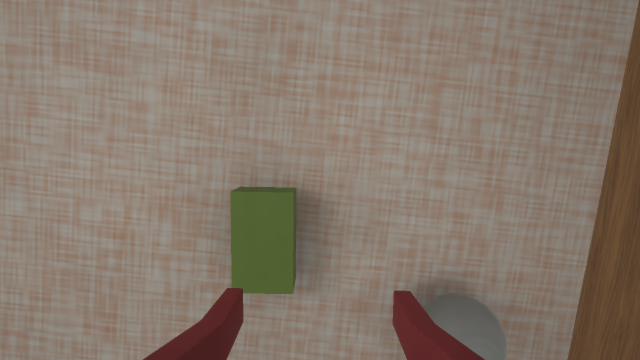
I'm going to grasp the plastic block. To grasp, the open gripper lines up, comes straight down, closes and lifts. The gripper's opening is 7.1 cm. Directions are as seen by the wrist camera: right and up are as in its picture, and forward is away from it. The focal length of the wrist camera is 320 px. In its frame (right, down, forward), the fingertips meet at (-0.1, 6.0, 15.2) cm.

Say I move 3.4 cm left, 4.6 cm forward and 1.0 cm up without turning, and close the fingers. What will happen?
The fingers miss it, and close on air.

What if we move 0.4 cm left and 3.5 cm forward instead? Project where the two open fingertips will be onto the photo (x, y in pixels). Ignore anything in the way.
(251, 281) and (372, 283)

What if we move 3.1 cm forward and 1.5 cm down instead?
(256, 310) and (380, 312)

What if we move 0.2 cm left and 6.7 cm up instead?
(239, 163) and (389, 165)
